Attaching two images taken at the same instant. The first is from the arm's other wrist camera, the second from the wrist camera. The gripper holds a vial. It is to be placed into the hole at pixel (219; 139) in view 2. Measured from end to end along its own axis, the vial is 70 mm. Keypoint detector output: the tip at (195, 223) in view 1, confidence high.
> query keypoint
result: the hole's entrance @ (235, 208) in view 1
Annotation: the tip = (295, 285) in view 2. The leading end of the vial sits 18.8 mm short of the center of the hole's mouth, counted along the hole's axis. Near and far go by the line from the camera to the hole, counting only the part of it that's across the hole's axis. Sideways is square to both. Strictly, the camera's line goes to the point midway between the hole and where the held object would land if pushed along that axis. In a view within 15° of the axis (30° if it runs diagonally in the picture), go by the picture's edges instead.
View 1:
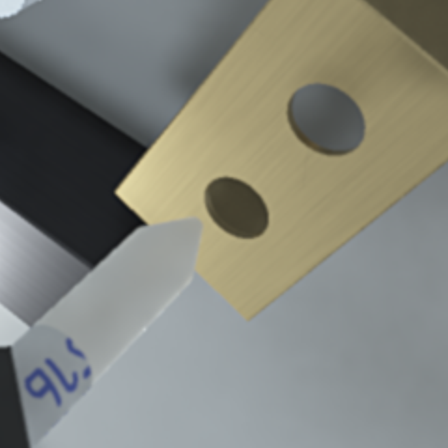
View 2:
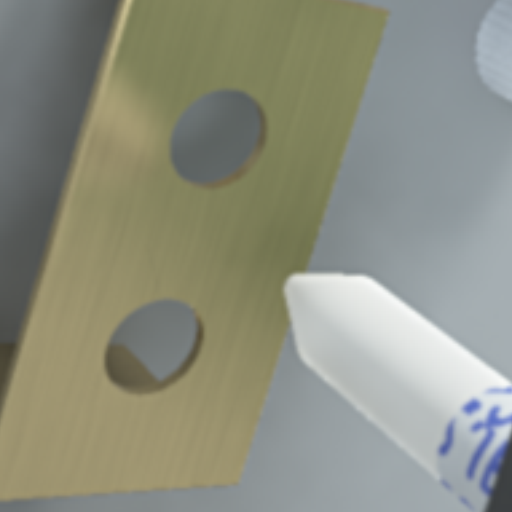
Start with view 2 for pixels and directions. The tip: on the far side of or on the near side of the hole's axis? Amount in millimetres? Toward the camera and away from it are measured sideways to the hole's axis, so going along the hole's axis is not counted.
Far side, 7 mm
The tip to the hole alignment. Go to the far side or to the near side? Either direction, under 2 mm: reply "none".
Near side
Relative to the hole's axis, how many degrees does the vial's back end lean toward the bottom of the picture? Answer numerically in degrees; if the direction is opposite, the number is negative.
0.0
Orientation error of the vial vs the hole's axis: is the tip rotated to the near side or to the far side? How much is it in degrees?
0.0°
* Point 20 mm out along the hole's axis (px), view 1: (174, 271)
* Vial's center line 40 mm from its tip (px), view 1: (32, 384)
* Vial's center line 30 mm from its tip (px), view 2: (456, 416)
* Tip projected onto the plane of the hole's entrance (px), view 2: (215, 220)
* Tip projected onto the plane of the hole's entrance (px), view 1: (254, 165)
